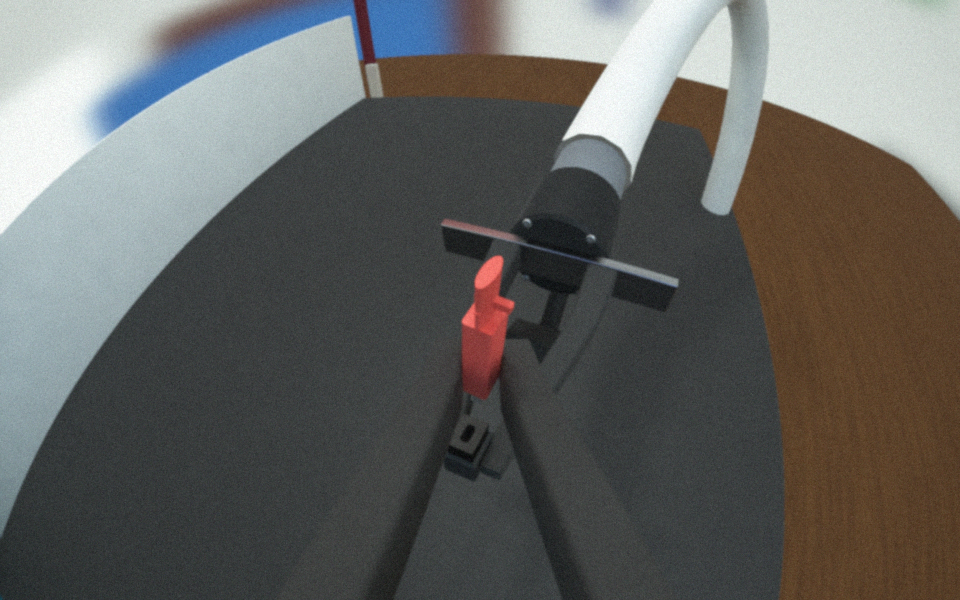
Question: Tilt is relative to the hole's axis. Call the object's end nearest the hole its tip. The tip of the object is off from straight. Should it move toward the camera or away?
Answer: toward
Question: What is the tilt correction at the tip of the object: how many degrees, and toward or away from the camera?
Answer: 6° toward the camera
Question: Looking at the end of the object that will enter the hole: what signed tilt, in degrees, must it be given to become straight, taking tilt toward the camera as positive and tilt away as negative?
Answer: 6°
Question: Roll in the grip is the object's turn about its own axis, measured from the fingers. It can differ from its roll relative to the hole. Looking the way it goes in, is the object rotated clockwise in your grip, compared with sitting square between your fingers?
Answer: Yes
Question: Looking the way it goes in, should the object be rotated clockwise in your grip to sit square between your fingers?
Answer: No
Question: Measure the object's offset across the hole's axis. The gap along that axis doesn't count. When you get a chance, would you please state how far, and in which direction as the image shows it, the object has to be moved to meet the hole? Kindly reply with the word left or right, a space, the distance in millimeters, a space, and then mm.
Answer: left 4 mm
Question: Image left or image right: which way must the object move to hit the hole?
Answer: Image left
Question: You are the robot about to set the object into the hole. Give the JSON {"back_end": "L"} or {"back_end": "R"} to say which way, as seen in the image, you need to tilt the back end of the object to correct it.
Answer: {"back_end": "L"}
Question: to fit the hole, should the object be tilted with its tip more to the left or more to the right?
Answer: right
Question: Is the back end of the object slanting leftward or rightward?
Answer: It slants rightward.
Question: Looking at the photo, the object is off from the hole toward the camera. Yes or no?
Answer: Yes
